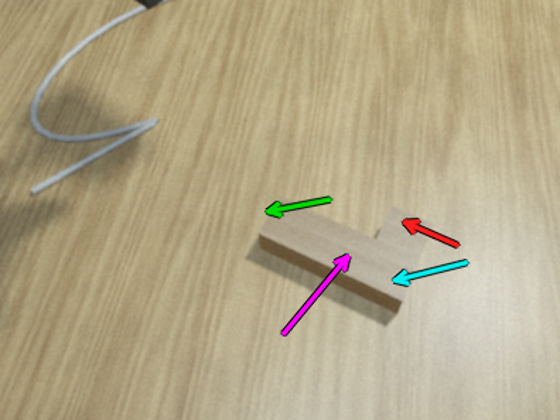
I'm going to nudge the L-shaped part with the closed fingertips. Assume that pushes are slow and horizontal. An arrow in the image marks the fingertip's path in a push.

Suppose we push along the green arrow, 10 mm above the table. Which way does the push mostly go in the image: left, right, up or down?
left

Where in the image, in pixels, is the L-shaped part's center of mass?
(351, 250)

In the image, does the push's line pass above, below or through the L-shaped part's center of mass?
Above it

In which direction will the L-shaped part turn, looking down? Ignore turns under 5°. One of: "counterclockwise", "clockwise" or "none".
counterclockwise
